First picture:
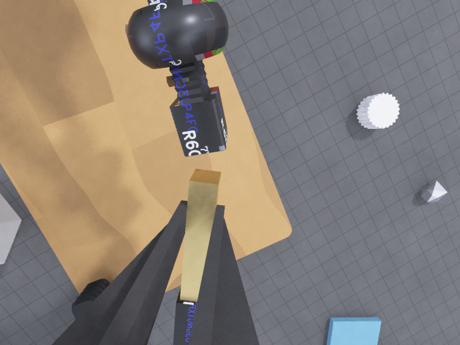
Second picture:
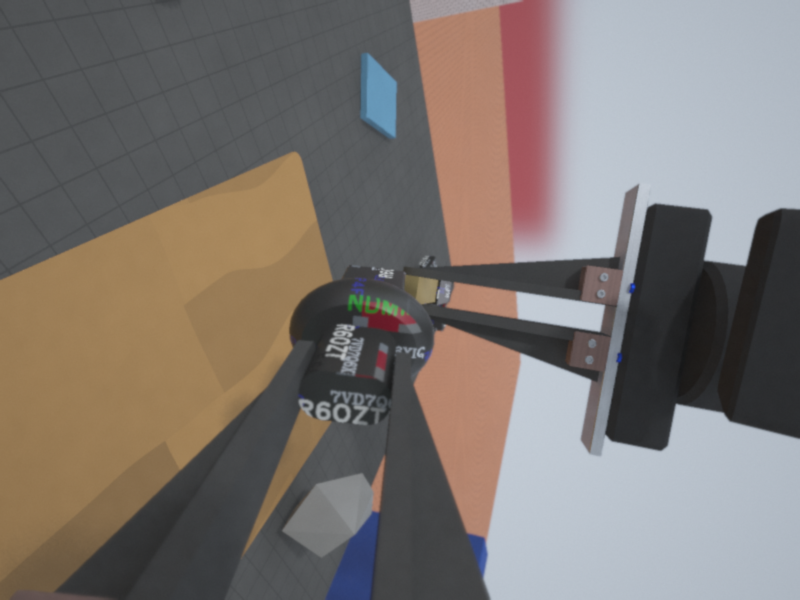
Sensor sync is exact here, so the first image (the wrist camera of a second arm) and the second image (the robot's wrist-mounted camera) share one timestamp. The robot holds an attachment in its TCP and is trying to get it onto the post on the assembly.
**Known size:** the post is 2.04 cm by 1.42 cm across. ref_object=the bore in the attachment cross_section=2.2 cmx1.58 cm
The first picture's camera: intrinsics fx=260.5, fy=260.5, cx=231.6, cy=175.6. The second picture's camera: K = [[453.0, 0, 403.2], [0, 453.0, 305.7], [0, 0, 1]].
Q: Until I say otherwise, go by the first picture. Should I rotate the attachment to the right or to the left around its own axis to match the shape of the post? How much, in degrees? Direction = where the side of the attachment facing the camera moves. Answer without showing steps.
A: 0.0 degrees

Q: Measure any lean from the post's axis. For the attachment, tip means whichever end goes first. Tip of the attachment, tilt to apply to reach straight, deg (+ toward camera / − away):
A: 11.1°

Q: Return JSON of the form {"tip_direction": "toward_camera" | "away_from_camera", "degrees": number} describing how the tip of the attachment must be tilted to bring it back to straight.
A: {"tip_direction": "toward_camera", "degrees": 11.1}

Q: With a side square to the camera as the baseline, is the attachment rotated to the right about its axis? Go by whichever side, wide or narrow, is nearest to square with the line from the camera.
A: No

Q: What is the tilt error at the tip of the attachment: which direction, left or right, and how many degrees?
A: Right, 18.3°

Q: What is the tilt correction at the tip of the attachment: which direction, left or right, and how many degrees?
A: Left, 18.3°

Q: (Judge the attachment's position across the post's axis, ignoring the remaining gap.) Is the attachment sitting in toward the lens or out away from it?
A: out

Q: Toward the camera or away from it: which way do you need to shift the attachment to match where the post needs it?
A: Toward
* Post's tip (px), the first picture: x=206, y=176
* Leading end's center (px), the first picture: x=207, y=142
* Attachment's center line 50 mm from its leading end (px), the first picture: x=180, y=36
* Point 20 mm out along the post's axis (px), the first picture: x=210, y=137
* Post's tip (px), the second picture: x=397, y=288
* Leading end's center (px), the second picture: x=374, y=289
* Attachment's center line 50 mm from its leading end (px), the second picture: x=362, y=333
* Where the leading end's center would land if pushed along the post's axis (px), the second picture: x=383, y=289
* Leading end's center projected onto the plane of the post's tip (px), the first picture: x=204, y=171

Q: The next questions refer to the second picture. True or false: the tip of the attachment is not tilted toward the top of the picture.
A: False
